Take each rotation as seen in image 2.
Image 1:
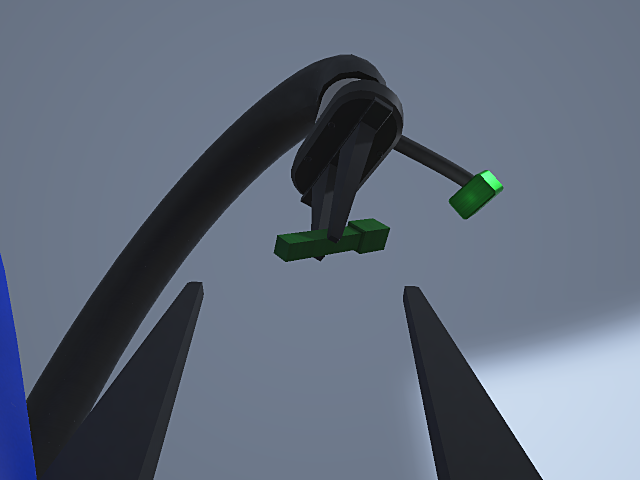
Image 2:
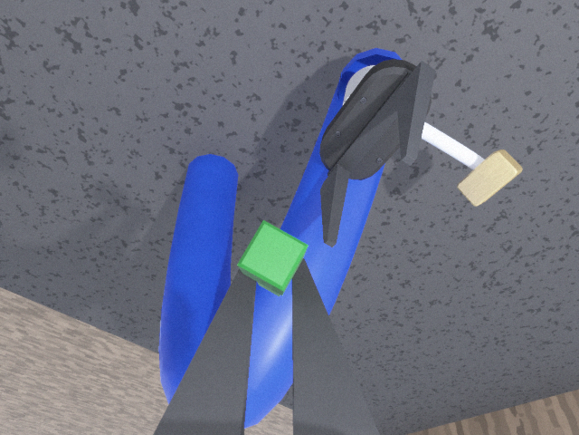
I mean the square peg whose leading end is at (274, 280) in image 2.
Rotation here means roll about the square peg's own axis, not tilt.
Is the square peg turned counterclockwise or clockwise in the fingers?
clockwise
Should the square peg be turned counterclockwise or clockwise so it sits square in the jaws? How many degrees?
counterclockwise, 28 degrees
